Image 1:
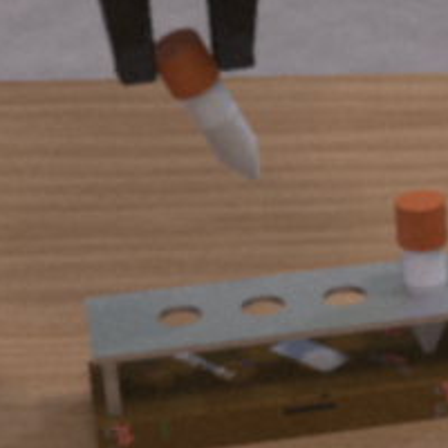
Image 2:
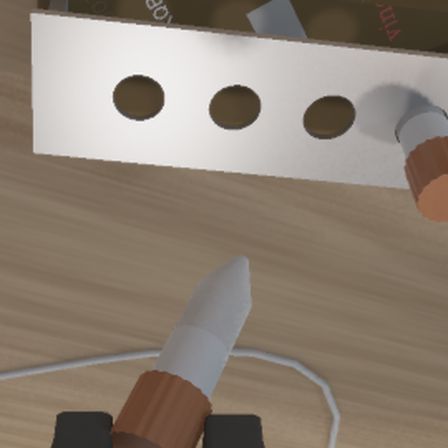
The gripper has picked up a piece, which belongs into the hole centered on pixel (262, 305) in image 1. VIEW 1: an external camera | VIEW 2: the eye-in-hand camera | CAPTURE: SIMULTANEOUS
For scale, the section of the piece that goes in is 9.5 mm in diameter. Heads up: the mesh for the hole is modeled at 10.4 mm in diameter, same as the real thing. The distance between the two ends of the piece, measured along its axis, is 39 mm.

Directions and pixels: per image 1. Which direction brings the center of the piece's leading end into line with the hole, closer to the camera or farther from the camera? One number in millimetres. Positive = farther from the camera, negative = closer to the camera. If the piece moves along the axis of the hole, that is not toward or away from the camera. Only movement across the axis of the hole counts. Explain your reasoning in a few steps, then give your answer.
Image 1: leading end at (254, 178), hole at (262, 305)
Image 2: leading end at (242, 259), hole at (234, 108)
Let g be the gap along the axis, d the offset away from image 1's camera, and s the offset to the right in image 1
s ≈ 0.9 mm
In image 1 it looks 28.5 mm out along the axis: 0.9 g + 0.45 d = 28.5
In image 2 it looks 25.1 mm out along the axis: 0.55 g - 0.79 d + 0.29 s = 25.1
Solving: g = 35.2 mm, d = -7.0 mm
Answer: 7.0
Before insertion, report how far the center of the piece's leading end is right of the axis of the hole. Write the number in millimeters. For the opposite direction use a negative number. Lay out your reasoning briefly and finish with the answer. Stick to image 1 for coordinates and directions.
Leading end at (254, 178), hole at (262, 305)
Gap along the axis ≈ 35.3 mm
Pushed straight in, it lands at (267, 318)
Its miss has a component of 3.8 px right
Scale that way ≈ 4.4 px/mm
Offset = 3.8 / 4.4 = 0.9 mm
Answer: 0.9
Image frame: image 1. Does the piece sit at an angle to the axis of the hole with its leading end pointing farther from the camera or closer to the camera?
farther
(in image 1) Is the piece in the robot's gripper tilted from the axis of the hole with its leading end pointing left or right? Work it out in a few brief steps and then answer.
Leading end at (254, 178)
30 mm back along its center line: (192, 76)
If it were straight, that would be at (243, 53)
The difference has a component of 52.8 px left
At about 4.65 px/mm, that's 52.8 / 4.65 = 11.4 mm
Its rear end leans asin(11.4 / 30) = 22° that way, so its leading end points right
Answer: right
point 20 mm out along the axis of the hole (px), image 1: (255, 227)
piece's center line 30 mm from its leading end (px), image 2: (170, 403)
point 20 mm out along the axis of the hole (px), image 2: (241, 170)
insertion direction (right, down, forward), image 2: [0.02, -0.72, 0.69]
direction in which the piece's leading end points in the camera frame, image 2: [0.42, -0.72, 0.56]
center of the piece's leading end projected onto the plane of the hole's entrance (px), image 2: (230, 138)
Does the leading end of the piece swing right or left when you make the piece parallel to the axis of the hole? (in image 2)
left
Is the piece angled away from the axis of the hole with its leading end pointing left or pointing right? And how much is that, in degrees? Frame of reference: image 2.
right, 24°
